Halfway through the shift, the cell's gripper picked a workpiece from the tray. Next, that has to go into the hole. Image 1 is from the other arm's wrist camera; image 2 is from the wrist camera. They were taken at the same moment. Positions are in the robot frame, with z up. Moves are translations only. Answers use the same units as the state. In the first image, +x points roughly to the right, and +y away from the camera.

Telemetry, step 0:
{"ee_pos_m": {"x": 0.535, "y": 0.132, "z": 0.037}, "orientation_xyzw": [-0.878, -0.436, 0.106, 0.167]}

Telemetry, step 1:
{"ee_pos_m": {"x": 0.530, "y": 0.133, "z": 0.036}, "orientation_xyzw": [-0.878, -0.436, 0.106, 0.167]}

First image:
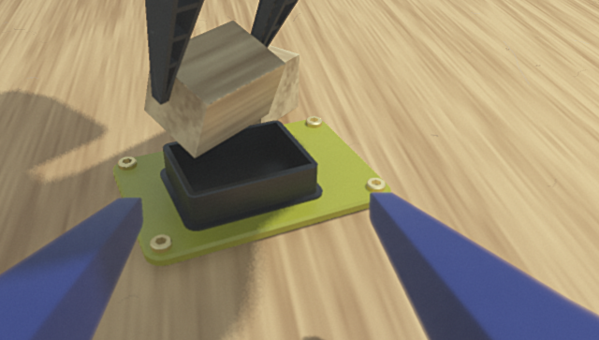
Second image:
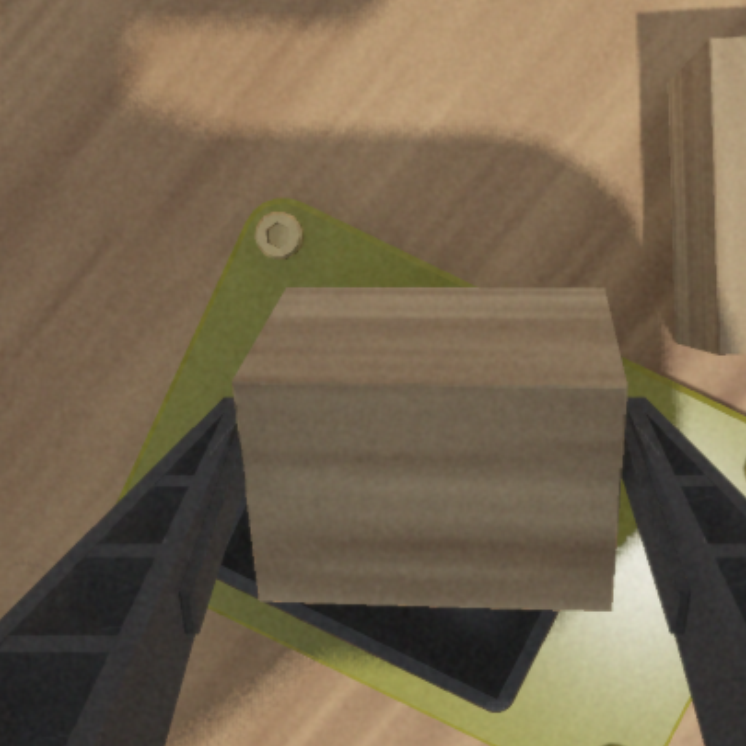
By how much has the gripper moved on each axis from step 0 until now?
{"x": -0.005, "y": 0.001, "z": -0.001}
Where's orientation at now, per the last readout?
[-0.878, -0.436, 0.106, 0.167]
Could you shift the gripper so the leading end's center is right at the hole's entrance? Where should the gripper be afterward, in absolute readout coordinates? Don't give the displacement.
{"x": 0.542, "y": 0.117, "z": 0.029}
